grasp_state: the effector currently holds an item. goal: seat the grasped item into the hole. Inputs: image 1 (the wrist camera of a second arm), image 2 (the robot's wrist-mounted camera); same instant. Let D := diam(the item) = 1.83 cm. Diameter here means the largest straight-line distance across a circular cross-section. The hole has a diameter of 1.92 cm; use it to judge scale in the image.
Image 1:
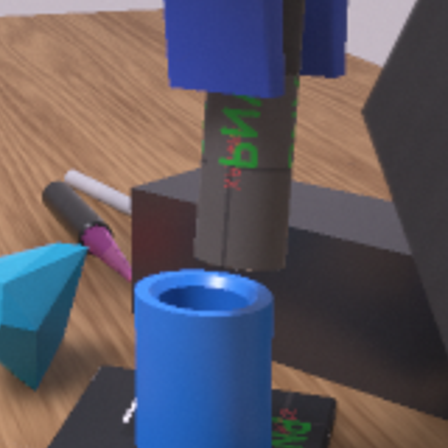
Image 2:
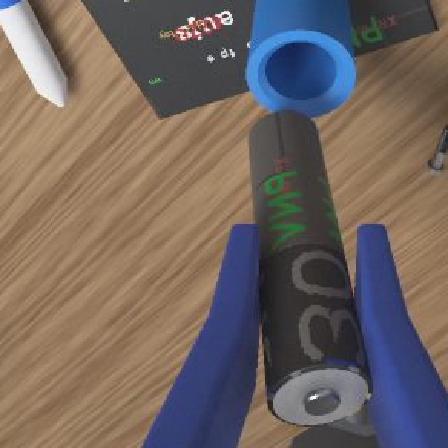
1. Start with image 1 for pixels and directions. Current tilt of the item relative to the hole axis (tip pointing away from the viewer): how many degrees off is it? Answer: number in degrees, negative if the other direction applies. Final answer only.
-6.7
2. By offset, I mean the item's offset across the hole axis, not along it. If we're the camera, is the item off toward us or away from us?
toward us
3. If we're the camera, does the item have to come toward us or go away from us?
away from us
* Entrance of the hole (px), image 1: x=202, y=292
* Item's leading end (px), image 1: x=239, y=261
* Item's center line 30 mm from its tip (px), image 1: x=249, y=120
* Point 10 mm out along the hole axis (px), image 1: x=202, y=248
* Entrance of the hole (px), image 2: x=301, y=76
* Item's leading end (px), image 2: x=283, y=137
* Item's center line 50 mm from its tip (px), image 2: x=309, y=316
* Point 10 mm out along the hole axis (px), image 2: x=300, y=100
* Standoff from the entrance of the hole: 10.7 mm
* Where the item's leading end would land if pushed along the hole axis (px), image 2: x=284, y=110
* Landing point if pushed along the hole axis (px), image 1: x=239, y=310
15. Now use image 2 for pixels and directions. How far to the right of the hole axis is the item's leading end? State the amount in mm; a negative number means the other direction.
-4.1
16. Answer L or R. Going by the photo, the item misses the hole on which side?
L
